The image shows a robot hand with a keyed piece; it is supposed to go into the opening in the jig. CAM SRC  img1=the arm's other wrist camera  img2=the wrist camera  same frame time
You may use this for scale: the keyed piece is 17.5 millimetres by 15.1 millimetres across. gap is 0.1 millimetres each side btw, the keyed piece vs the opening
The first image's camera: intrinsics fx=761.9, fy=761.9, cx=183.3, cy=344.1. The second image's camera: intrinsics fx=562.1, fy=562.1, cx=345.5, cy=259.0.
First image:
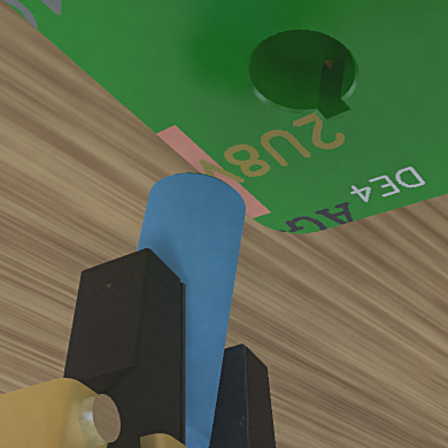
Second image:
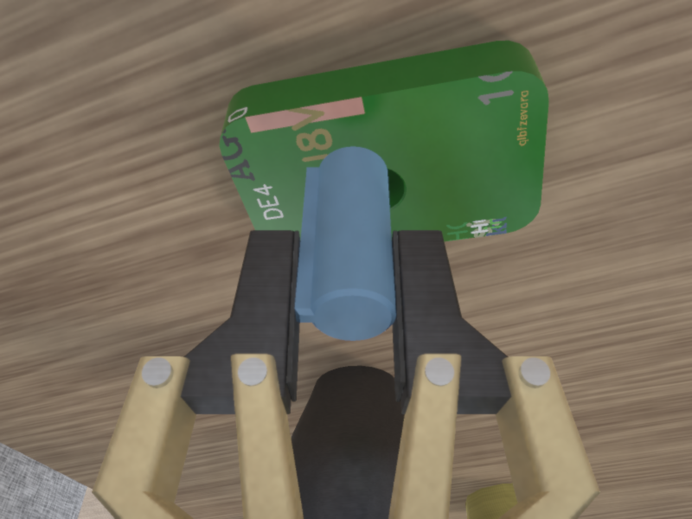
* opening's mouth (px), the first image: (301, 74)
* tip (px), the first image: (197, 199)
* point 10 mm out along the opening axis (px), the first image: (292, 128)
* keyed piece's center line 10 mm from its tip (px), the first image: (187, 254)
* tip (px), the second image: (352, 172)
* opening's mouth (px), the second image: (375, 191)
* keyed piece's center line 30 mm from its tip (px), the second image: (352, 277)
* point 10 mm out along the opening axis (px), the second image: (376, 218)
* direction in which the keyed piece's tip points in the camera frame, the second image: [0.01, -0.75, 0.66]
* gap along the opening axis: 14 mm
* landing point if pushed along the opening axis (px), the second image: (352, 134)
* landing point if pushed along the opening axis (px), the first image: (212, 128)

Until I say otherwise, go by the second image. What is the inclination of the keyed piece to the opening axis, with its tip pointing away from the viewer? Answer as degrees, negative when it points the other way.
-0.7

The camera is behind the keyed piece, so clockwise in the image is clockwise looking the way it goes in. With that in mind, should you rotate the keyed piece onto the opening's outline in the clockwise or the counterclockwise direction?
Rotate it in the counterclockwise direction.

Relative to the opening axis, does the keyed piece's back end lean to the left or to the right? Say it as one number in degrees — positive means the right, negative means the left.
-0.5

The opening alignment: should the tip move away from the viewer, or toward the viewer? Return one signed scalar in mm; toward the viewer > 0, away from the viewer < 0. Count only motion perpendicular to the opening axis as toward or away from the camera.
-18

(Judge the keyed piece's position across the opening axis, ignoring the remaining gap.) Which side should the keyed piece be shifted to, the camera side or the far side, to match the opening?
The far side, 18 mm.
